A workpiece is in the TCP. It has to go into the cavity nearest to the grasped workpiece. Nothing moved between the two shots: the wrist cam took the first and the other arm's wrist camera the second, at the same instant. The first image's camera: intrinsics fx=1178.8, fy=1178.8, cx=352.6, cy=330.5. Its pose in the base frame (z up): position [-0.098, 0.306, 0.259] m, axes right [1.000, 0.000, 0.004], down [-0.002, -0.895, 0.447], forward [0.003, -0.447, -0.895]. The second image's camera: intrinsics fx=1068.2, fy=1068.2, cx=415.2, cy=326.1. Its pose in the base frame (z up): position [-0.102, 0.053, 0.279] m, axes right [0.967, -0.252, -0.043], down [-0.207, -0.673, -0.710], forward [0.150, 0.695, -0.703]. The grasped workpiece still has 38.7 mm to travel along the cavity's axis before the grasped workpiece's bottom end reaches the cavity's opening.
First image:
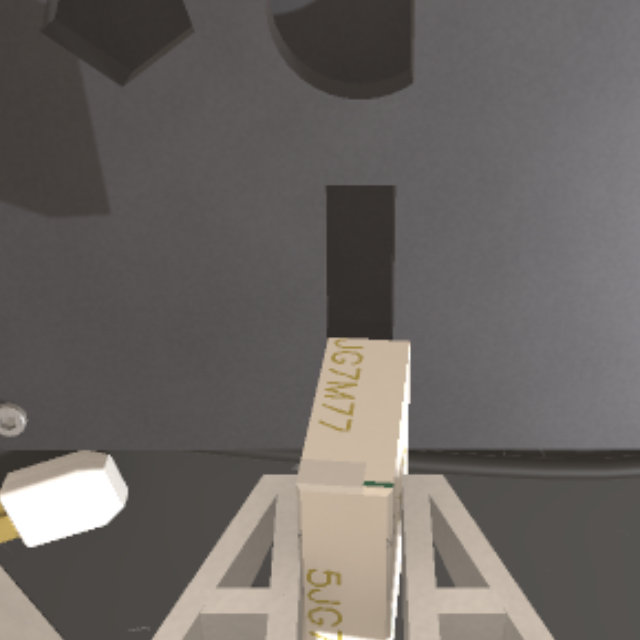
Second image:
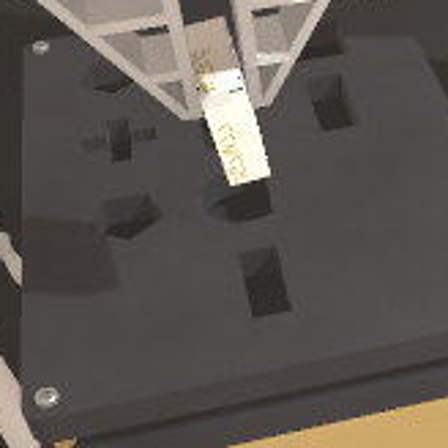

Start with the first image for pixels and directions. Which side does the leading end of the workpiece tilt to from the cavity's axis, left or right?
right
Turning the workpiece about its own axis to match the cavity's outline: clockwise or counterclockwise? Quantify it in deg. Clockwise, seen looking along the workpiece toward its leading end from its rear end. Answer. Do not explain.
0 degrees
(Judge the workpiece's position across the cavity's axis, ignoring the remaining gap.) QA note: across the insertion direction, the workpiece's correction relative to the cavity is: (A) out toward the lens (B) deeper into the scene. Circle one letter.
A
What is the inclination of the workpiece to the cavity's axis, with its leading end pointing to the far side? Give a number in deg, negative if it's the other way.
-6
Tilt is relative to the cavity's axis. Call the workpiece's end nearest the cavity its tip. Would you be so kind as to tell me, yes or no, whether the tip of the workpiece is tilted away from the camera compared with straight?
No
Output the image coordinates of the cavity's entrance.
(360, 268)
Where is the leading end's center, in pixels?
(369, 426)
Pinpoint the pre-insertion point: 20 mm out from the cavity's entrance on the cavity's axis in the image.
(361, 335)
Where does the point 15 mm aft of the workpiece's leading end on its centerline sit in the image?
(354, 520)
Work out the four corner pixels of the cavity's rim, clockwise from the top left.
(324, 185), (395, 185), (393, 345), (326, 346)
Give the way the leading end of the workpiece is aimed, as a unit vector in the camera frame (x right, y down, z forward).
[0.10, -0.54, 0.84]
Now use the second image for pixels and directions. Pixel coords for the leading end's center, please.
(242, 146)
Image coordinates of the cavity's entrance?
(264, 280)
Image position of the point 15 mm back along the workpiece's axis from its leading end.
(223, 89)
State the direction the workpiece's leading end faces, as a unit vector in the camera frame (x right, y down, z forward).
[0.12, 0.61, 0.79]
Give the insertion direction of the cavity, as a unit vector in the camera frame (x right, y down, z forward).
[0.04, 0.71, 0.70]
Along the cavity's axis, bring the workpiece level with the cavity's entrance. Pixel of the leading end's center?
(268, 284)
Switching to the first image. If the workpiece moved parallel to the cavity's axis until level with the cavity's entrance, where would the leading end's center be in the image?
(364, 277)
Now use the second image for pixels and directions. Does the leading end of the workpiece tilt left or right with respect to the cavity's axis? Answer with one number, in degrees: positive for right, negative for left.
6
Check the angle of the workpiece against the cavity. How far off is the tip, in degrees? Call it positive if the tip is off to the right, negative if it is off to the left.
+6°
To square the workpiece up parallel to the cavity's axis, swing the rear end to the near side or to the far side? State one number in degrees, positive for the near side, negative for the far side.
-6
